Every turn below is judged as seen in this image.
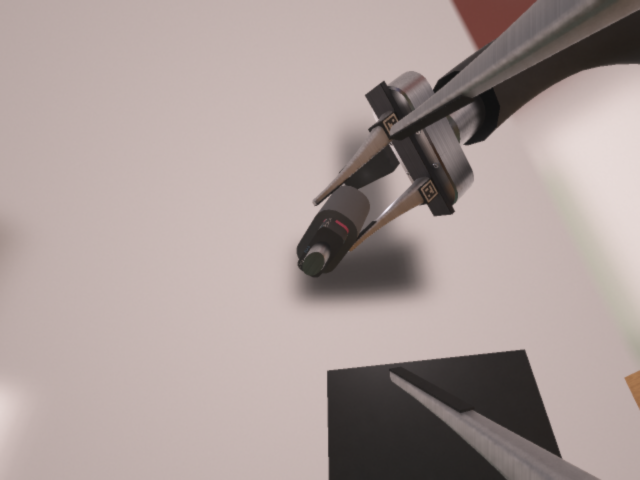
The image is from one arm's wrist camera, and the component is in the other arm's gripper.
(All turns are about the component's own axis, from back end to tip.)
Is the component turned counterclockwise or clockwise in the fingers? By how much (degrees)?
25° counterclockwise
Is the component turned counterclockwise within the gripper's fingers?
yes
